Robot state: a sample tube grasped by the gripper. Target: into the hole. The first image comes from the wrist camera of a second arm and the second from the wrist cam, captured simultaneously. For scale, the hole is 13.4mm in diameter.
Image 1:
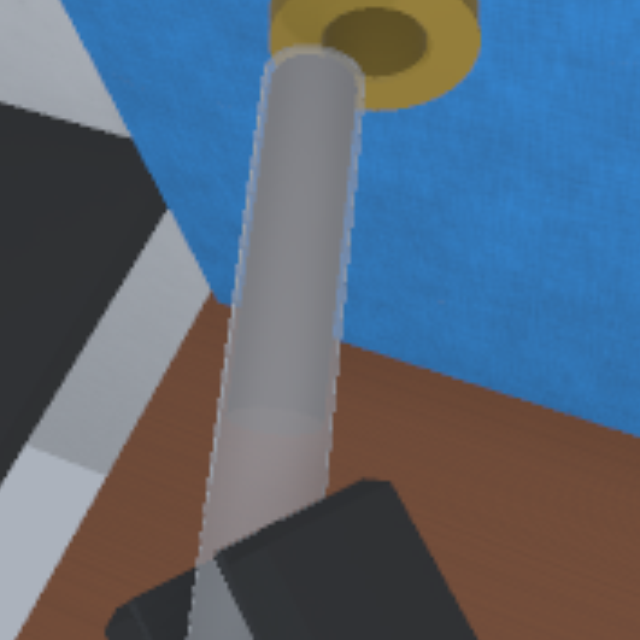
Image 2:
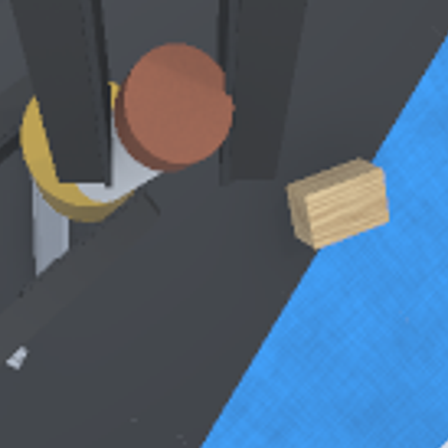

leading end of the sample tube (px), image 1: x=315, y=72
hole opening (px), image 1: x=375, y=46
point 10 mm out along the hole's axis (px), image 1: x=375, y=111
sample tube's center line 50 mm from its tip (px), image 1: x=270, y=465
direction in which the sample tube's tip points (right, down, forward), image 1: [0.07, -0.94, 0.34]
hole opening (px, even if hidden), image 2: x=84, y=140
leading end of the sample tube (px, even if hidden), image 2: x=101, y=171
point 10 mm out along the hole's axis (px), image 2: x=84, y=132
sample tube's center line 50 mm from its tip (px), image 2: x=140, y=137
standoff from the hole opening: 5.2 mm
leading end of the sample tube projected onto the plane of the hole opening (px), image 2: x=101, y=174
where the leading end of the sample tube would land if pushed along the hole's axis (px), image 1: x=316, y=38
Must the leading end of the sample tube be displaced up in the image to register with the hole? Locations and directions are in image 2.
yes
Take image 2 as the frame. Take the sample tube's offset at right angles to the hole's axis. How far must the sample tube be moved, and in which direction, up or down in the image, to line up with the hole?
6.8 mm up
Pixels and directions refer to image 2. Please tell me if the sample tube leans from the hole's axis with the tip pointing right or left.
left
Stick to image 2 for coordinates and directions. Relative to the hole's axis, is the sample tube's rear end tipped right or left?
right
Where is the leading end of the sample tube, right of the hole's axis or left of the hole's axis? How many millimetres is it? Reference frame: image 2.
right, 3.4 mm
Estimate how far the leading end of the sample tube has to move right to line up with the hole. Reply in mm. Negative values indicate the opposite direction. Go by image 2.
-3.4
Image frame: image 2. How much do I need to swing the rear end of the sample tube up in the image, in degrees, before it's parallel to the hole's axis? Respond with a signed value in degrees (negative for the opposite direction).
1
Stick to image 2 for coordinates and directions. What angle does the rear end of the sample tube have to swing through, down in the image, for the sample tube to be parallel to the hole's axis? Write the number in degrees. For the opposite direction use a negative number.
-1
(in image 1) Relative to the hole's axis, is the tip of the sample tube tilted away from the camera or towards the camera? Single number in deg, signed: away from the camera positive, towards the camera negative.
-5
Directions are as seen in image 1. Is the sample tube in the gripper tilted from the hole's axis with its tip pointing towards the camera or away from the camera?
towards
